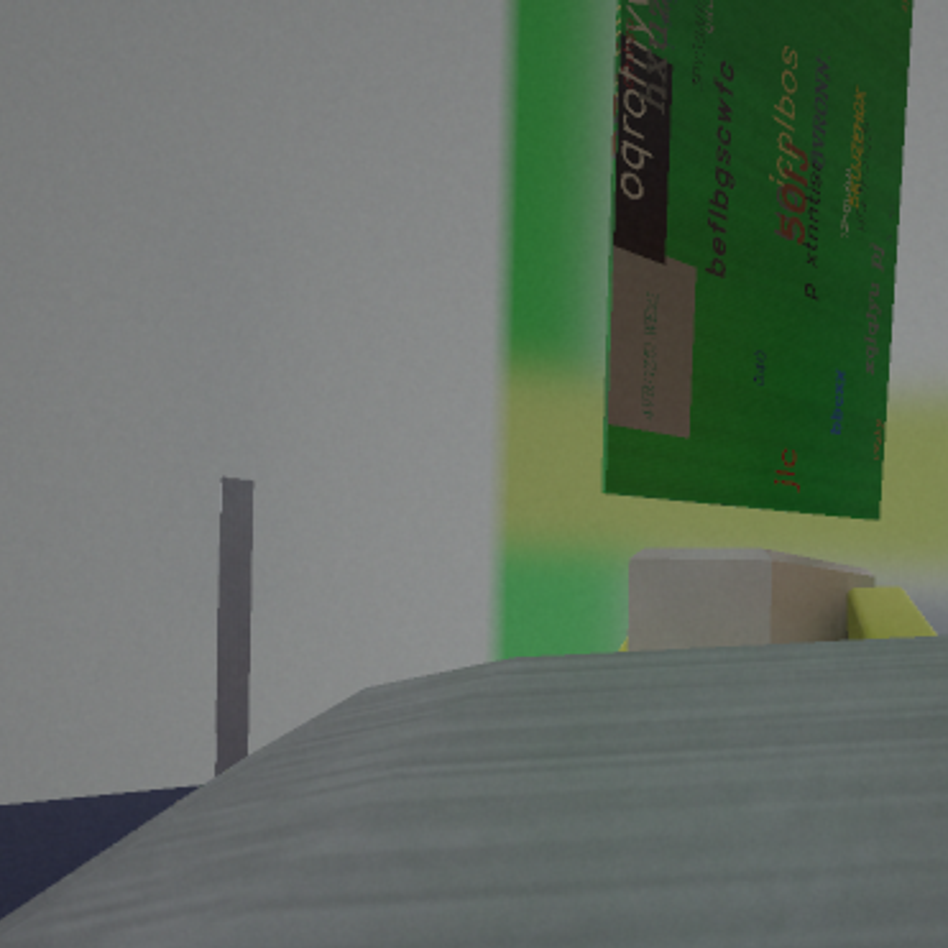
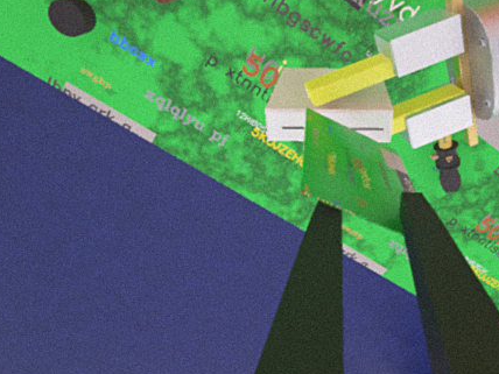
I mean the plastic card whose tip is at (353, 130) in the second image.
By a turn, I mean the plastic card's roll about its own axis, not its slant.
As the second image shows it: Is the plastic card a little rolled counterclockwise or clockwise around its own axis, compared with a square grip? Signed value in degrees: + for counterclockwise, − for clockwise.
-27

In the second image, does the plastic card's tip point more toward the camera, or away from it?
away

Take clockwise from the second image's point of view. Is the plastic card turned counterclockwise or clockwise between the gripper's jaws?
clockwise

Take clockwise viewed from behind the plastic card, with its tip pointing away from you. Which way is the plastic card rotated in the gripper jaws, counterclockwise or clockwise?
clockwise

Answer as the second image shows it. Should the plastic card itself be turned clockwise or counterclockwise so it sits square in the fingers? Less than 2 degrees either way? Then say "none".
counterclockwise
